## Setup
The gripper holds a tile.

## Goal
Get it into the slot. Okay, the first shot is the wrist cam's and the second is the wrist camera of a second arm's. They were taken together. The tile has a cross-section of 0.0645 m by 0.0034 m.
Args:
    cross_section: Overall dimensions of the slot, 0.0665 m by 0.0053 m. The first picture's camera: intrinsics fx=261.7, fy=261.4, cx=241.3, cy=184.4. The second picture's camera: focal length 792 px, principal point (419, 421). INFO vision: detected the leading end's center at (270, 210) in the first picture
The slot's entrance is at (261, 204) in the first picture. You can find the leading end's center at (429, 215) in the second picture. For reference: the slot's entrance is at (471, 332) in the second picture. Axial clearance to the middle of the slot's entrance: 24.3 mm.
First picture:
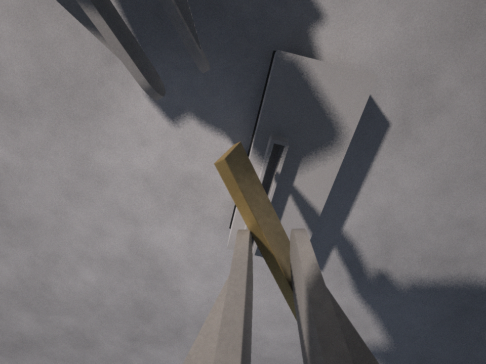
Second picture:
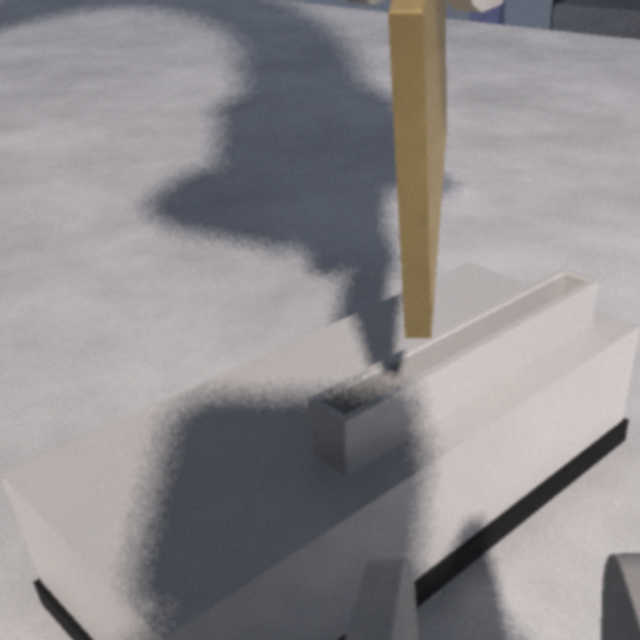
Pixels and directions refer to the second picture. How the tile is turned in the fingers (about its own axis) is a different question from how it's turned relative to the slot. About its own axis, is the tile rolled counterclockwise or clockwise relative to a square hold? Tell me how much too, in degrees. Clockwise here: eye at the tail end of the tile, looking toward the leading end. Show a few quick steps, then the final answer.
Across its leading end, its midline runs from (419, 215) to (440, 215)
Square in the fingers, that would run from (420, 213) to (439, 217)
So it's rolled about 24° counterclockwise
Final answer: Counterclockwise, 24°

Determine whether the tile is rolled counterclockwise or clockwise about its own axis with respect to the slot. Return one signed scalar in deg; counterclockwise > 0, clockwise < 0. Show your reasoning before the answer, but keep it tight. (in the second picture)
Across its leading end, its midline runs from (419, 215) to (440, 215)
Matched to the slot, that would run from (421, 211) to (437, 218)
So it's rolled about 40° counterclockwise
Final answer: +40

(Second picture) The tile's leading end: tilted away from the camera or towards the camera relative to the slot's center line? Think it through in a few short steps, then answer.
If it were straight, the tile would be seen about 69° from end-on
It's seen about 62° from end-on
Its tail end leans 69 - 62 = 7° towards the camera, so its leading end points away from the camera
Final answer: Away

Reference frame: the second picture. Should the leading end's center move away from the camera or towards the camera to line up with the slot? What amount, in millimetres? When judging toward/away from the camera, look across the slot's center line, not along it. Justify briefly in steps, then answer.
The second picture: leading end at (429, 215), slot at (471, 332)
The first picture: leading end at (270, 210), slot at (261, 204)
Let g be the gap along the axis, d the offset away from the second picture's camera, and s the offset to the right in the second picture
s ≈ -7.7 mm
In the second picture it looks 17.9 mm out along the axis: 0.88 g + 0.48 d + 0.01 s = 17.9
In the first picture it looks 2.9 mm out along the axis: 0.47 g + 0.79 d + 0.39 s = 2.9
Solving: g = 24.2 mm, d = -6.9 mm
Final answer: Away, 6.9 mm

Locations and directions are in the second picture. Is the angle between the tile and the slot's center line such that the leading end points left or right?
Right

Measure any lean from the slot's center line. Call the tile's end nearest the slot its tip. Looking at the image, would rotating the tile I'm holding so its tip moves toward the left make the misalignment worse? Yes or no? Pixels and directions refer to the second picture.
No
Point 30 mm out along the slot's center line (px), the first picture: (261, 237)
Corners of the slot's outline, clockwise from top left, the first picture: (274, 143), (284, 146), (251, 254), (242, 252)
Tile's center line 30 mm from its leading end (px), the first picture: (270, 245)
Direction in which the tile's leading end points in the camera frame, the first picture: [0.11, -0.28, 0.96]
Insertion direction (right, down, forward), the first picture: [0.07, -0.40, 0.91]
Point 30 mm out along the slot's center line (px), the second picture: (479, 166)
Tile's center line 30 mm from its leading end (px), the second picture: (425, 6)
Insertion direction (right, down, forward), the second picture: [-0.01, 0.82, 0.58]
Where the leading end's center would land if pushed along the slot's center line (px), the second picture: (428, 350)
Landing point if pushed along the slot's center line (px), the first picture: (269, 187)
